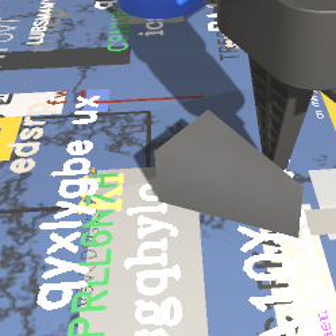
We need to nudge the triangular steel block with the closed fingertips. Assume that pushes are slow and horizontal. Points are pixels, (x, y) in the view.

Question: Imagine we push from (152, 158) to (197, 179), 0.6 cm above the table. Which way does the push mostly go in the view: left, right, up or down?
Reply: right

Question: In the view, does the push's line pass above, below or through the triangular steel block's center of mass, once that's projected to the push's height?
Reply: Through it

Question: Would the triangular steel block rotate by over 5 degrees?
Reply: No
